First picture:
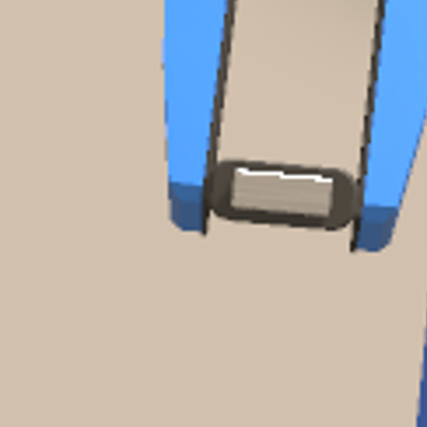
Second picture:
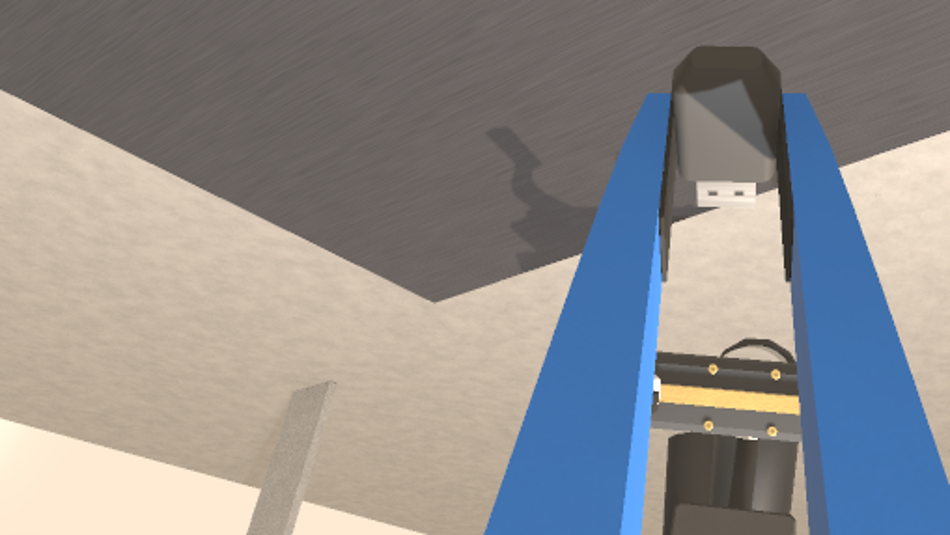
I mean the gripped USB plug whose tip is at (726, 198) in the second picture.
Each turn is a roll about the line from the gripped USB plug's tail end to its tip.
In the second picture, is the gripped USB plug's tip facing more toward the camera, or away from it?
Away
